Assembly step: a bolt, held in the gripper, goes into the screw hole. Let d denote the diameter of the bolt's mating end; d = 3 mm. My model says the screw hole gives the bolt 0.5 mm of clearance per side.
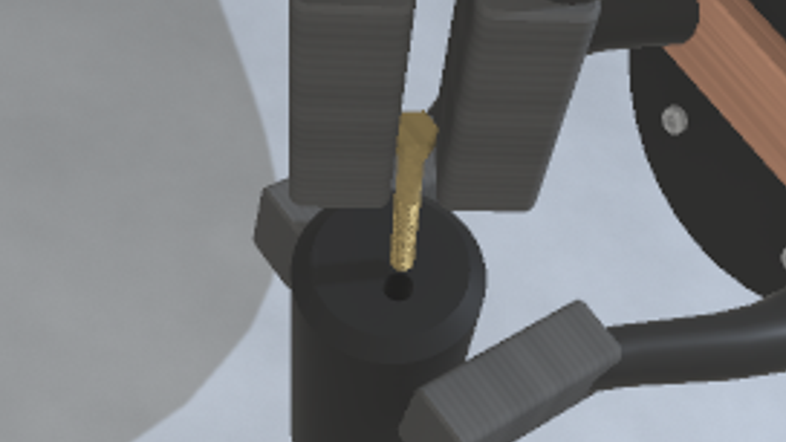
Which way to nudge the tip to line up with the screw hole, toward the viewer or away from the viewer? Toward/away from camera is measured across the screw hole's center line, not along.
Toward

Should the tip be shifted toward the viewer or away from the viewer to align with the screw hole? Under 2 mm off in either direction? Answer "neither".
Toward
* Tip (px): (401, 260)
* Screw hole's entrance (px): (398, 287)
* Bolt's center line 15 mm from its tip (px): (408, 193)
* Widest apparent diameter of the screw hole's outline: 32 px
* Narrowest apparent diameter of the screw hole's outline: 28 px
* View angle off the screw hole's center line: 29.4°
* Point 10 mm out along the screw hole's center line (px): (405, 245)
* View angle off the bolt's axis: 30.2°
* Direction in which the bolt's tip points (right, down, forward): [-0.03, 0.29, 0.96]
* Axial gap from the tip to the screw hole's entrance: 1.5 mm
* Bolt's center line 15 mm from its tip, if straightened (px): (413, 193)
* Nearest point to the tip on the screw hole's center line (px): (399, 281)
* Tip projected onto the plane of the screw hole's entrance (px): (400, 266)
